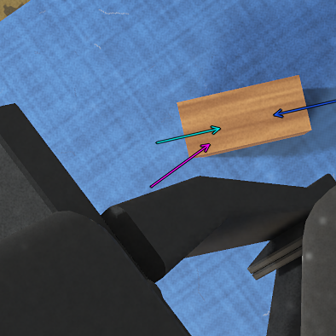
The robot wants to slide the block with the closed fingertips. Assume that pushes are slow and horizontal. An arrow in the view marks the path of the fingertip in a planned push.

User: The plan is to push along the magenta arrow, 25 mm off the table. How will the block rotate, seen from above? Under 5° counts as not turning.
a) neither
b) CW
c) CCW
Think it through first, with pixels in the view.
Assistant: The push goes from (151, 186) to (208, 144).
In the view, it goes mostly right.
The center of mass is at (246, 120).
The push's line passes through the center of mass.
Pushing right, through the center of mass, slides it with almost no turn.
Answer: a
